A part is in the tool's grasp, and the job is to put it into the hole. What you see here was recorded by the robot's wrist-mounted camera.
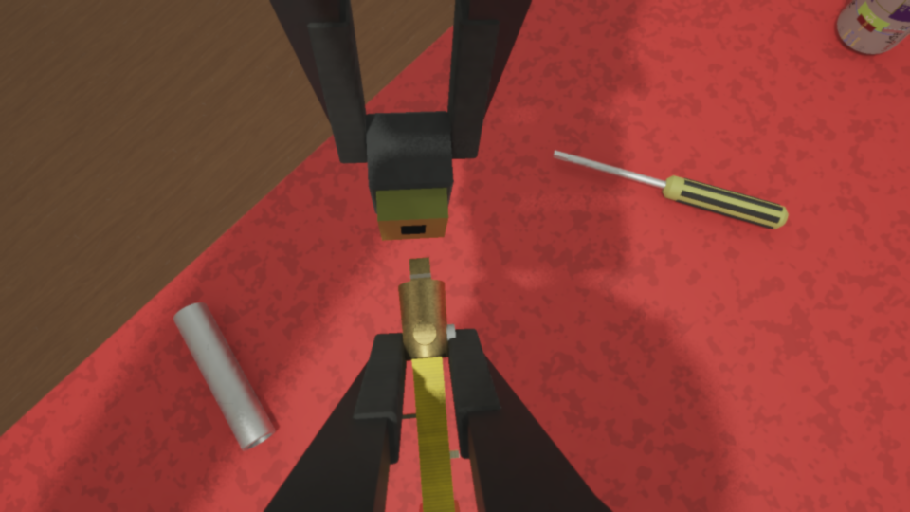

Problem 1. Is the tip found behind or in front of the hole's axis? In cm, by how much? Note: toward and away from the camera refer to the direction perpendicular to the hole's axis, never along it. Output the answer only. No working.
0.25 cm behind
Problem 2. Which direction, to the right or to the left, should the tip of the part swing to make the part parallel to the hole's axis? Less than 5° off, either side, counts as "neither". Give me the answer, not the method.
neither
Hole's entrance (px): x=413, y=229
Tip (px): x=419, y=260
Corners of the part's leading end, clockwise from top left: x=408, y=258, x=429, y=256, x=429, y=263, x=410, y=264
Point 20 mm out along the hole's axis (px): x=418, y=319
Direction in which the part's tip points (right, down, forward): [-0.09, -0.97, 0.21]
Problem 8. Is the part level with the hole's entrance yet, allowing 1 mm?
No
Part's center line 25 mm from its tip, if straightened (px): x=426, y=373
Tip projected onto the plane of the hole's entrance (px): x=417, y=232
